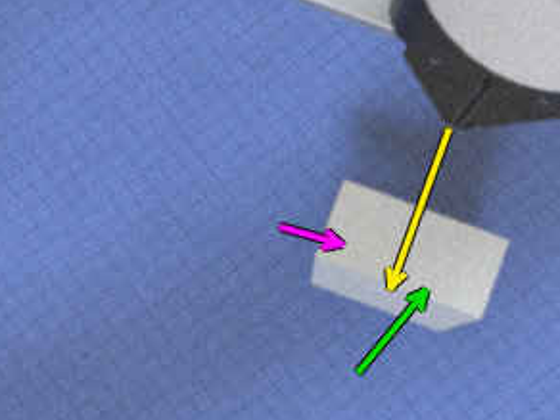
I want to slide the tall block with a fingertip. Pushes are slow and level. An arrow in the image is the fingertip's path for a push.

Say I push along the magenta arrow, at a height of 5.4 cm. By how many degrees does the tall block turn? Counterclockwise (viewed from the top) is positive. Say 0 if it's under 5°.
0
